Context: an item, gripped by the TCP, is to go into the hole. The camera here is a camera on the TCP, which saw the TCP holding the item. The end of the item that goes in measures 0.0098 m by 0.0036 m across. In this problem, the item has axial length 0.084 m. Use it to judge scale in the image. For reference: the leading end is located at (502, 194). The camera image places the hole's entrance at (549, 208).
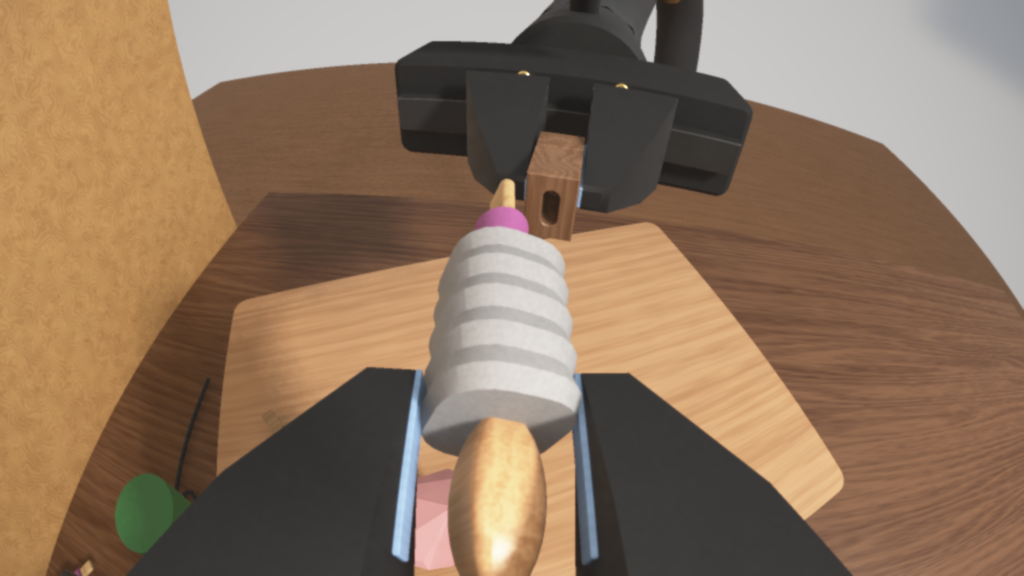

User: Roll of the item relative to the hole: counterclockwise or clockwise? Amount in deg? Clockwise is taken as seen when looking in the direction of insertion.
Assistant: Clockwise, 22 degrees
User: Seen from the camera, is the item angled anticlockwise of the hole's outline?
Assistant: No
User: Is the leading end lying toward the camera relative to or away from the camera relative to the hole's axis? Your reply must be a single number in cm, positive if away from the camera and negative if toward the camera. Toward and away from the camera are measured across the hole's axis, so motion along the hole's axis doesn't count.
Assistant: -0.11
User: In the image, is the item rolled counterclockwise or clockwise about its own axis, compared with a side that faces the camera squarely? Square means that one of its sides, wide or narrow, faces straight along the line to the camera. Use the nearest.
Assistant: Clockwise
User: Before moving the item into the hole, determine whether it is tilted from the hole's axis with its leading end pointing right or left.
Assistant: Left
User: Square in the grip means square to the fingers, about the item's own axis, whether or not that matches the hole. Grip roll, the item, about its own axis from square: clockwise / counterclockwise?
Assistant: Clockwise
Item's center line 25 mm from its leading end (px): (500, 260)
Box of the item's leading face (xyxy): [490, 179, 513, 209]
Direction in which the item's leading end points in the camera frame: [0.00, -0.70, 0.71]
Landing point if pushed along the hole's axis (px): (503, 190)
